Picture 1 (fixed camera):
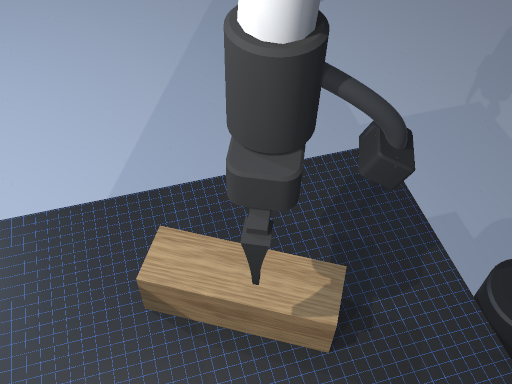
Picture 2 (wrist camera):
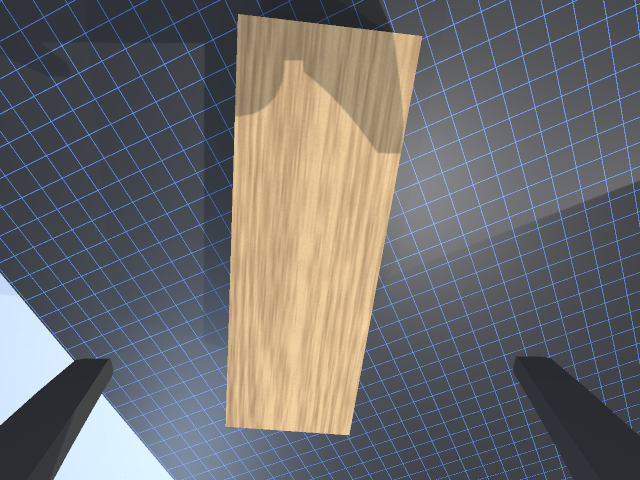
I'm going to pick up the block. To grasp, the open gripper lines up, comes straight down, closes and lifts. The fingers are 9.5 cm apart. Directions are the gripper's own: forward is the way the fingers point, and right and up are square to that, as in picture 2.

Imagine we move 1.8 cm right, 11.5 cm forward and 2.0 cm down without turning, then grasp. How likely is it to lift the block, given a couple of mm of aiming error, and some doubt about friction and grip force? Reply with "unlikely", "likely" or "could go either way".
unlikely
